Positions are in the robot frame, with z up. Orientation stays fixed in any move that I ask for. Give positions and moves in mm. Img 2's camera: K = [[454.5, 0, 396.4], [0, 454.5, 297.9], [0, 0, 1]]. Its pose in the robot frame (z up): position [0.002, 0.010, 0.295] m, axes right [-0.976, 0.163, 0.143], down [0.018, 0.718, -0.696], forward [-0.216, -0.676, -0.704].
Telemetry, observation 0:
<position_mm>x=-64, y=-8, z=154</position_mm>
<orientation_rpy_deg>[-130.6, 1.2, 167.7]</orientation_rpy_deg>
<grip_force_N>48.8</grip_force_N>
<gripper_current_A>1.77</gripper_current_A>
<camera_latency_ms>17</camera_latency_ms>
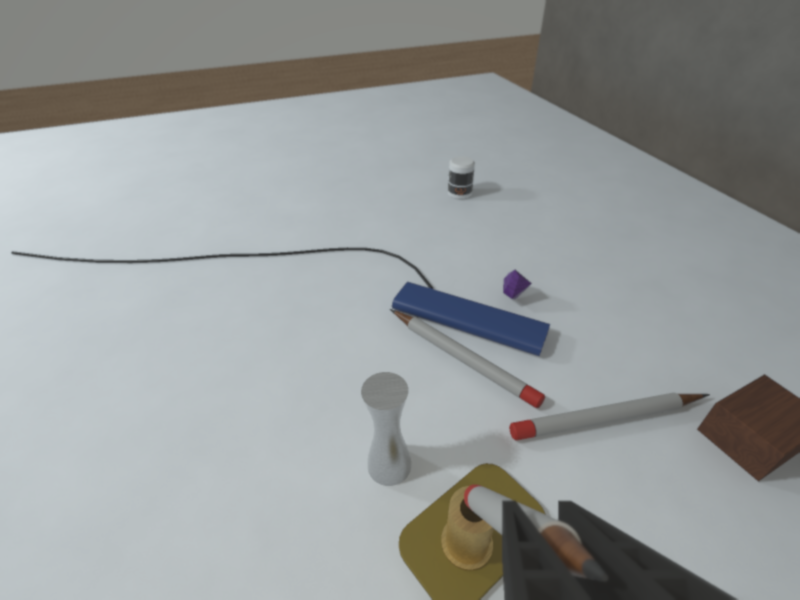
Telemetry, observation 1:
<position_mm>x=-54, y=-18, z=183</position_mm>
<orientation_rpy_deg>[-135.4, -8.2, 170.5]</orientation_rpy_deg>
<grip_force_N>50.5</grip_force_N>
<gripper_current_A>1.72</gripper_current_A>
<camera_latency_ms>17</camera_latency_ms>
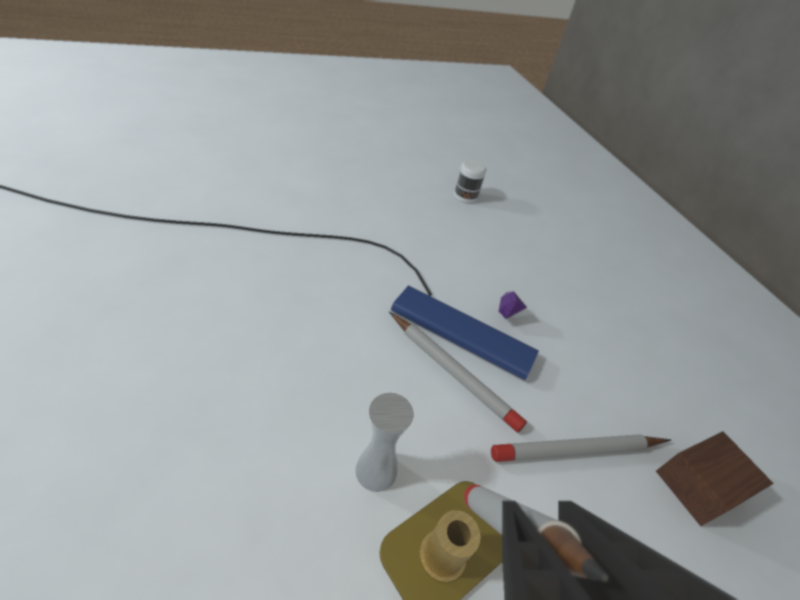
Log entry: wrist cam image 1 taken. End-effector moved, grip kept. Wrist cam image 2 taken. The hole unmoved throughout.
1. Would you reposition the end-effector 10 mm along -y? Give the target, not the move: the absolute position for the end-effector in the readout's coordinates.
x=-54, y=-28, z=183
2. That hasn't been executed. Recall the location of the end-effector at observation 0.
x=-64, y=-8, z=154
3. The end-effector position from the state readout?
x=-54, y=-18, z=183
